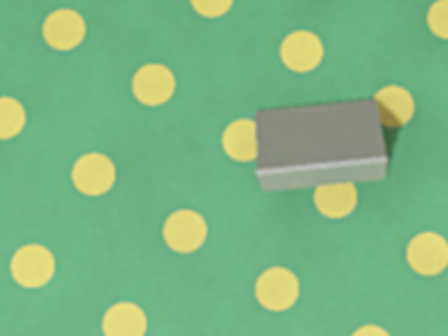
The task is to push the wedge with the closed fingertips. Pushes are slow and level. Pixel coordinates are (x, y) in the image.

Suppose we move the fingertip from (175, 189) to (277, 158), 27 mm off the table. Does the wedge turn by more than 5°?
No.
